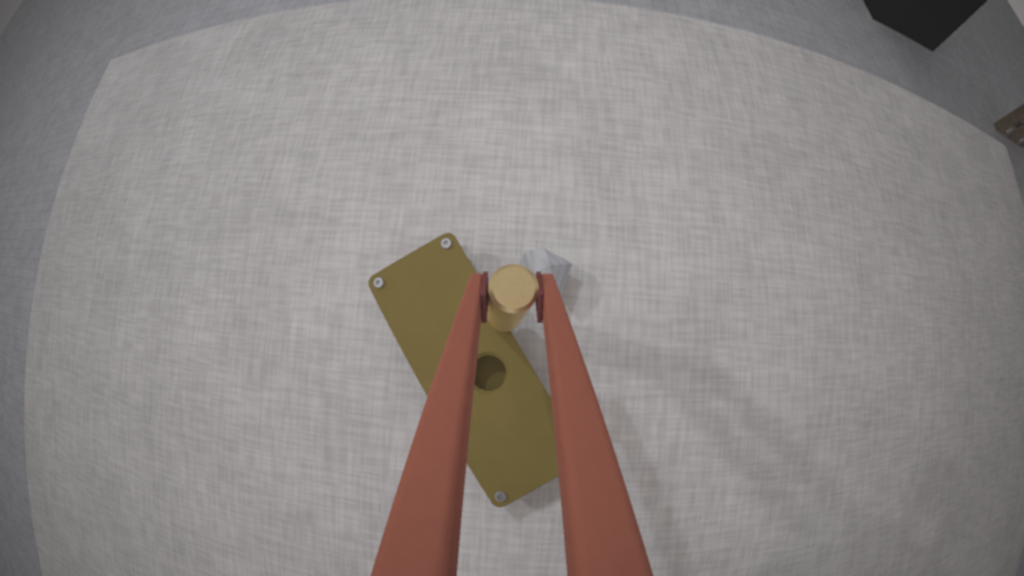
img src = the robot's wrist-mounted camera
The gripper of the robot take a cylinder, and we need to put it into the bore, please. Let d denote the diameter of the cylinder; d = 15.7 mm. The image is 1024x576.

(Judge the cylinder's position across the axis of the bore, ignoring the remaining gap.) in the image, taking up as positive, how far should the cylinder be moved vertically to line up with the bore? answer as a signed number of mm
-26.6 mm
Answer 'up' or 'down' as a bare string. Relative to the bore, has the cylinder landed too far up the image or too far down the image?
up
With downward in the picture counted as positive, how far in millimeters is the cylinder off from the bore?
-26.6 mm
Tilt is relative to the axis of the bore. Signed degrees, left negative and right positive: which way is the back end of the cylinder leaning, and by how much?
+3.5°
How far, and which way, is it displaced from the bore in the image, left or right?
7.3 mm right
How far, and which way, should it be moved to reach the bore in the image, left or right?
7.3 mm left
